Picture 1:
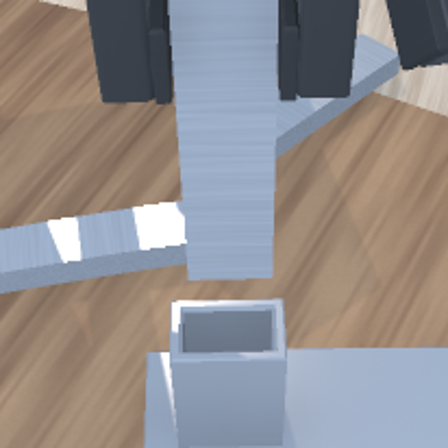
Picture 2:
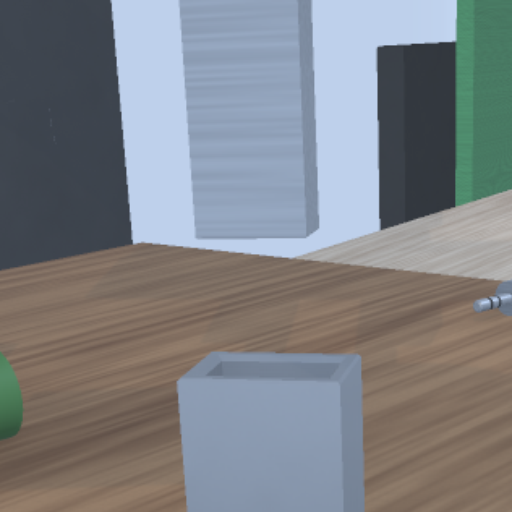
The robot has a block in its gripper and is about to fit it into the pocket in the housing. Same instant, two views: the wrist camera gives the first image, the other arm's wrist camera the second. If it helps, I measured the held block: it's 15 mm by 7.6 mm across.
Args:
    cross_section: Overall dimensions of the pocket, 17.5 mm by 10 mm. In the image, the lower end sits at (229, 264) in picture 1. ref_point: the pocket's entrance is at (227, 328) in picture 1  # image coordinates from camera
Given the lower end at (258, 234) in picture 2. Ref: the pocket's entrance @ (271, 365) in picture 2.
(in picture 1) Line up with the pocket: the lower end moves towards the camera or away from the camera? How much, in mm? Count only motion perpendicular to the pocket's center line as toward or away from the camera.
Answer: Towards, 1 mm
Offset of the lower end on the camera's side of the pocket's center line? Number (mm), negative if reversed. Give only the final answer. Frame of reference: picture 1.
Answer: -1
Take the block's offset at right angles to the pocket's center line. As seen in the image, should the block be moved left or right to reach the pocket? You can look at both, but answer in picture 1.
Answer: Left
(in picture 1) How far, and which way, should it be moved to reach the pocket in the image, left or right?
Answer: 1 mm left
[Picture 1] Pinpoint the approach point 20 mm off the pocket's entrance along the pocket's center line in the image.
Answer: (225, 260)
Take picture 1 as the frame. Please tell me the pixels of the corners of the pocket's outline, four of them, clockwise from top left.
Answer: (183, 309), (271, 307), (273, 348), (182, 350)
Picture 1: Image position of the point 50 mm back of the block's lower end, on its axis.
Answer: (224, 39)
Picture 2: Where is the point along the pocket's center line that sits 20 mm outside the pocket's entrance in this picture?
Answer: (263, 219)
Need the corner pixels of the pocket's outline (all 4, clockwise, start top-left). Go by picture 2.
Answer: (200, 374), (221, 355), (340, 357), (325, 376)
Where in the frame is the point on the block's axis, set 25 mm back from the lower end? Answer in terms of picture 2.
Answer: (247, 33)
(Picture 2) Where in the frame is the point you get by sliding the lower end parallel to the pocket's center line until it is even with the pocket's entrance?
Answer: (264, 366)
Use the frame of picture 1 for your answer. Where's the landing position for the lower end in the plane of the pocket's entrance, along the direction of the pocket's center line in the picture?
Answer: (231, 326)
